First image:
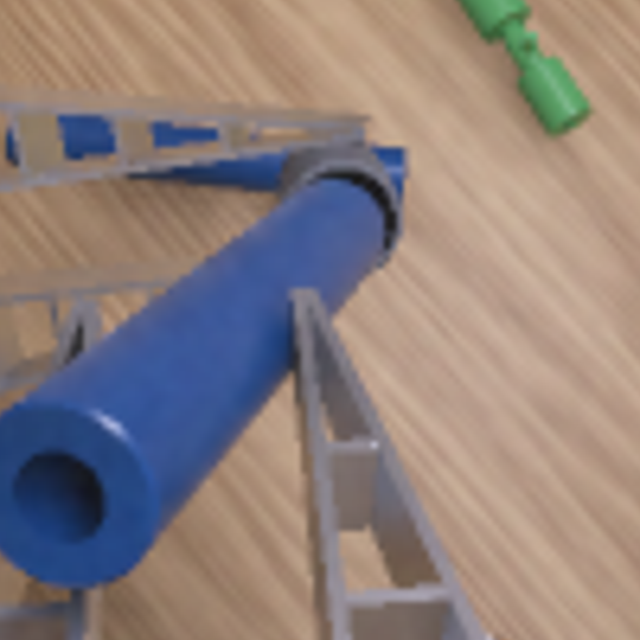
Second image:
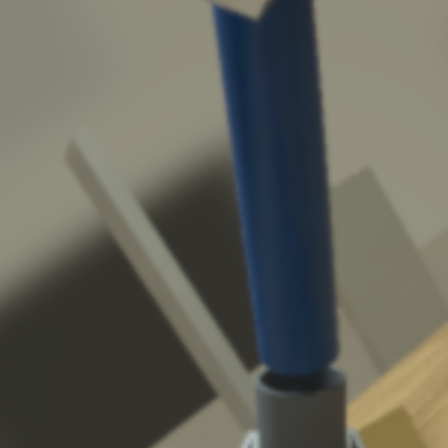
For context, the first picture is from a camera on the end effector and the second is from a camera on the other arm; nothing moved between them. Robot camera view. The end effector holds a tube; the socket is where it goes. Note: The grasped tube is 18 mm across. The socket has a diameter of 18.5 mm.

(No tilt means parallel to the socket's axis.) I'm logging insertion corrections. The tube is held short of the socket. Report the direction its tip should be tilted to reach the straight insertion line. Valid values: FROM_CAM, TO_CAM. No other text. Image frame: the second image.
TO_CAM
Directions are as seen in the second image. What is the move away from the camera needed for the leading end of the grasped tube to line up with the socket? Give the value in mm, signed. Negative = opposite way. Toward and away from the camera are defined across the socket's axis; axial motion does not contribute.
2
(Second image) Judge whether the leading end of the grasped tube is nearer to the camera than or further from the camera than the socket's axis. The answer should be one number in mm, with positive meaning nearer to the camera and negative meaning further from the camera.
2
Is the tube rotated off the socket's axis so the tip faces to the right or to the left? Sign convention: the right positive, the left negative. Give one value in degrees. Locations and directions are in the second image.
3
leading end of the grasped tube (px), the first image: (332, 233)
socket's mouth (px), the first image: (342, 222)
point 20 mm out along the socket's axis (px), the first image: (349, 248)
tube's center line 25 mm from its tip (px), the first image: (299, 265)
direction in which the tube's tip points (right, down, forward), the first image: [0.33, -0.17, 0.93]
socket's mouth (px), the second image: (300, 377)
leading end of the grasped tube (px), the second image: (299, 351)
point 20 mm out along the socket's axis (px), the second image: (297, 292)
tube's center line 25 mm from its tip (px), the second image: (289, 249)
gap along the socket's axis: 7 mm
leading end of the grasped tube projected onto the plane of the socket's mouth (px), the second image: (300, 380)
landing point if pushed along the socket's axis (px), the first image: (330, 224)
